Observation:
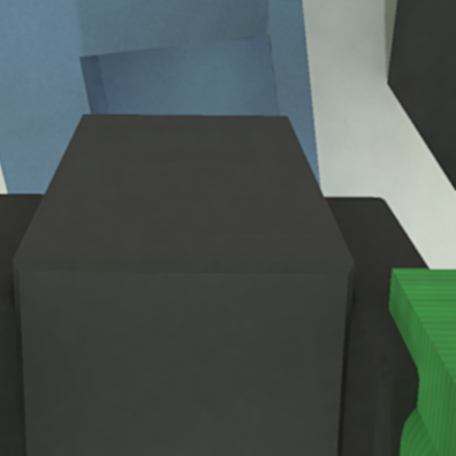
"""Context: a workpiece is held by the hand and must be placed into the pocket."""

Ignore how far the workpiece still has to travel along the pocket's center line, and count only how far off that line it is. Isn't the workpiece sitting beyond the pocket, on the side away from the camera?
Yes
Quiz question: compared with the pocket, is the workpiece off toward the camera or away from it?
Away from it
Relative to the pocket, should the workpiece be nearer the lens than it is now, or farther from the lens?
Nearer
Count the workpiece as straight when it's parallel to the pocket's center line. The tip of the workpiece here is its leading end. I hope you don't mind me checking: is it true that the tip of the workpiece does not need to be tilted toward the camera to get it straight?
No
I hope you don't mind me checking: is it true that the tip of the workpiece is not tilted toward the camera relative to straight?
Yes
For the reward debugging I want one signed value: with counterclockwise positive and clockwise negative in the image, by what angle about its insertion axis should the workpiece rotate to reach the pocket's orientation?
9°
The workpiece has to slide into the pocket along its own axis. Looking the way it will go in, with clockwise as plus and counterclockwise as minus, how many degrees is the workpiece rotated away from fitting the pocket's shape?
+9°
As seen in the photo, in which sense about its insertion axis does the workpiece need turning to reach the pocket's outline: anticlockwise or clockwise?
anticlockwise
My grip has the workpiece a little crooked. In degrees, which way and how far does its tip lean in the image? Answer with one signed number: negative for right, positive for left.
3°
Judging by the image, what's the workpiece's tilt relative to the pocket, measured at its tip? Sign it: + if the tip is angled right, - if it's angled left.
-3°
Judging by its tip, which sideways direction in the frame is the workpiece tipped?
Left
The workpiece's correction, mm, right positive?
-1 mm
